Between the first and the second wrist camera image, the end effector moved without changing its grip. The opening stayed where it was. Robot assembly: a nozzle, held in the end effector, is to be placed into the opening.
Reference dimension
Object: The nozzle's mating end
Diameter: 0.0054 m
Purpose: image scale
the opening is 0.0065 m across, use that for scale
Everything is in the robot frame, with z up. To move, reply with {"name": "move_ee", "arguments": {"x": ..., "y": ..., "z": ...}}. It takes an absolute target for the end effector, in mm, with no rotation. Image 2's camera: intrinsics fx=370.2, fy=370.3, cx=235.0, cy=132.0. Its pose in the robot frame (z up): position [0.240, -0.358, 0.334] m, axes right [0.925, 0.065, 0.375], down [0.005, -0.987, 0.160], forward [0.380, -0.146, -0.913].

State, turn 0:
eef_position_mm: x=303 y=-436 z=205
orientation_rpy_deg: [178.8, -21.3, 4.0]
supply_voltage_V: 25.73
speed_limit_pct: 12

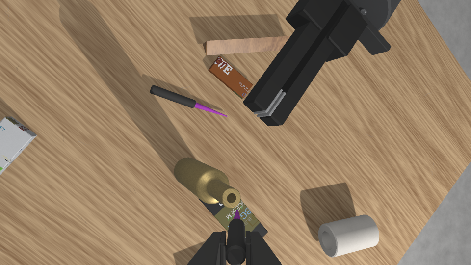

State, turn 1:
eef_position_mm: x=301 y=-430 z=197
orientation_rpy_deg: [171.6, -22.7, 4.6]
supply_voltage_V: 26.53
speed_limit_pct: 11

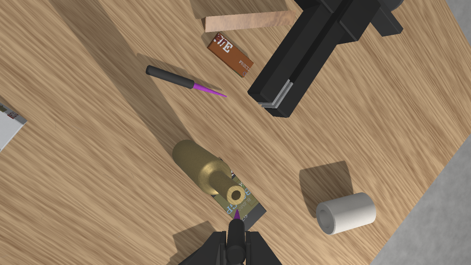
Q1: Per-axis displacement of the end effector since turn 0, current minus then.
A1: x=-2 y=6 z=-8

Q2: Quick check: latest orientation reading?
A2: [171.6, -22.7, 4.6]
